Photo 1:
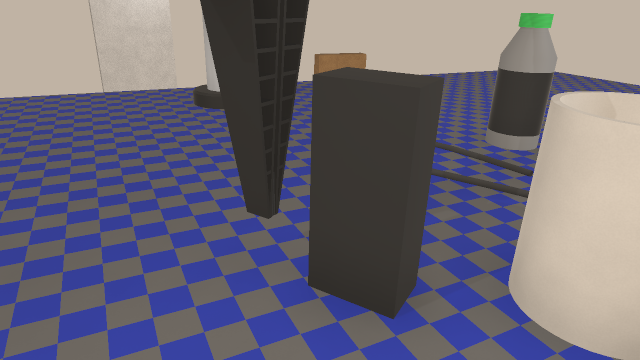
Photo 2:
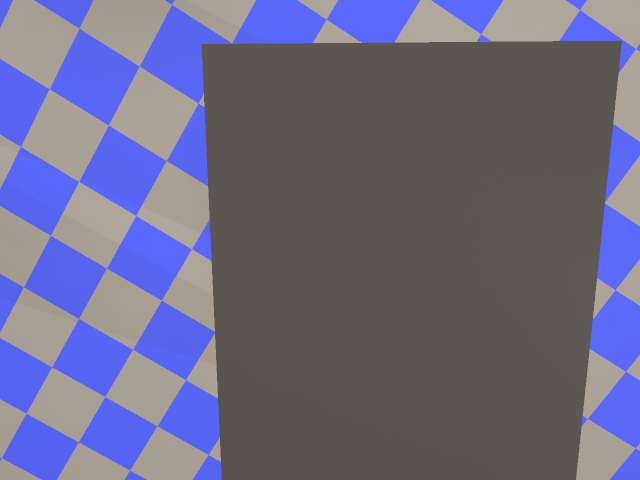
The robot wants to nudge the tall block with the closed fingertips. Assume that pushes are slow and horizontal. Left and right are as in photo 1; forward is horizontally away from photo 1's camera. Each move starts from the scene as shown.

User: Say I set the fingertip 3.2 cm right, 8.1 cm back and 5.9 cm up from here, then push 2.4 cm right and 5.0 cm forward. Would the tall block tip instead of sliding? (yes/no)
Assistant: yes

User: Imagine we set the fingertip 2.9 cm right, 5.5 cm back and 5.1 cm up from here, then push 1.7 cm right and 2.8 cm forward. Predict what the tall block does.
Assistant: It starts to tip over.

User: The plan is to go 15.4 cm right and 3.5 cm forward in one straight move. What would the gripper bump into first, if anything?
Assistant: The tall block

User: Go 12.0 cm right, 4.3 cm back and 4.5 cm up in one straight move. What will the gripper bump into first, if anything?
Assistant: The tall block

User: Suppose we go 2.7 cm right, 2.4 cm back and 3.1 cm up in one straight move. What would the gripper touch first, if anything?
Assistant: The tall block
